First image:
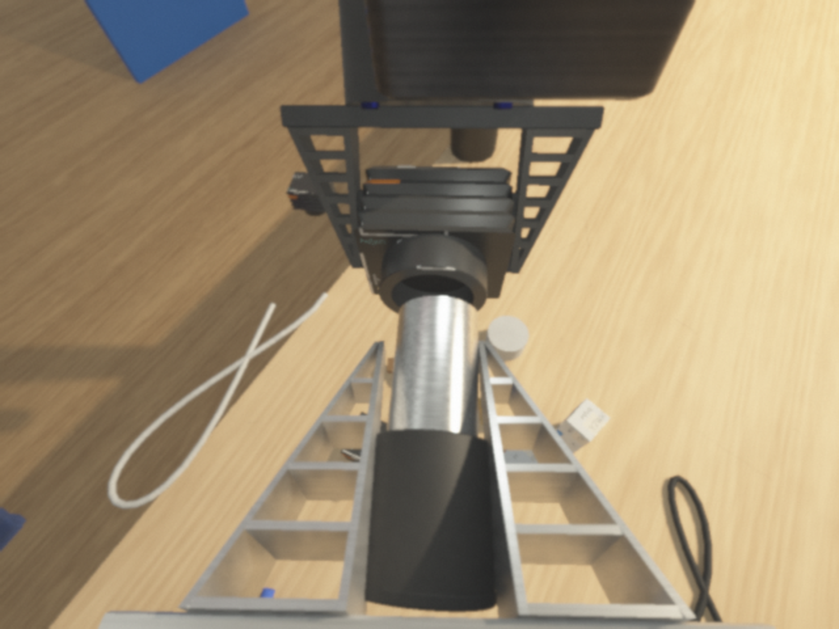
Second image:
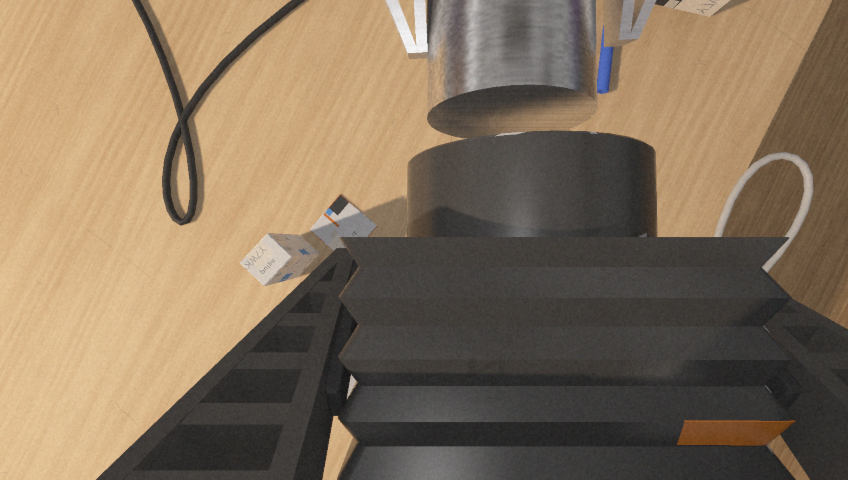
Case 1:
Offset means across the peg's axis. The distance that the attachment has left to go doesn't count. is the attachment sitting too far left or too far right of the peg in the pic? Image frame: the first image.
too far left
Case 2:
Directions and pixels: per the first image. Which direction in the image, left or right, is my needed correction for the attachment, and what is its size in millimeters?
Right, 2 mm
